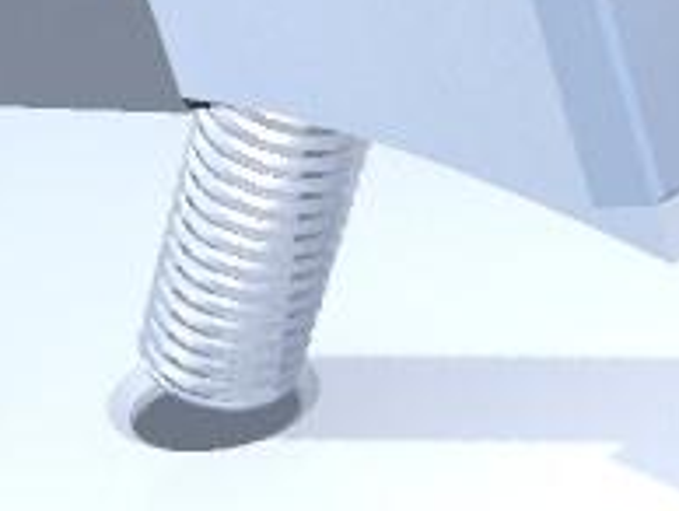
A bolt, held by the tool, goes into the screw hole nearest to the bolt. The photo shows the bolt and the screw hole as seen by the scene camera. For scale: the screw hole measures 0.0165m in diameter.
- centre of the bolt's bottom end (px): [219, 358]
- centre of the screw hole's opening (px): [214, 395]
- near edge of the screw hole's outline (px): [220, 438]
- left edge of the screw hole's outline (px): [127, 406]
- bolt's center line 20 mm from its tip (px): [261, 205]
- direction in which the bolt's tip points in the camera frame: [-0.37, 0.75, 0.55]
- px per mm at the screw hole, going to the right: 10.6
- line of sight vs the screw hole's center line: 59°
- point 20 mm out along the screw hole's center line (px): [192, 217]
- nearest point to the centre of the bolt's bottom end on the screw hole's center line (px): [209, 353]
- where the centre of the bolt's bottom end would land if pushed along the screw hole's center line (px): [224, 400]
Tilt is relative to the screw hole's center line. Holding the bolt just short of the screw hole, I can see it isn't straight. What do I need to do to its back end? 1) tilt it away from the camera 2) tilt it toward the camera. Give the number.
1
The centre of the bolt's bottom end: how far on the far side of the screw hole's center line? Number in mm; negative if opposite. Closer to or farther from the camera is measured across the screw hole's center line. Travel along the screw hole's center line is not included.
-1.2
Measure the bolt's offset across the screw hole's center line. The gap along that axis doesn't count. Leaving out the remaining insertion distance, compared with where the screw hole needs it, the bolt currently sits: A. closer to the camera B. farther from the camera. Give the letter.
A
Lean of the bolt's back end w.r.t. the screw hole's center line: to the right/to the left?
right
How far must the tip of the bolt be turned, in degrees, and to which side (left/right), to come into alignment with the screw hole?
16 degrees, right
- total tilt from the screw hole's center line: 21°
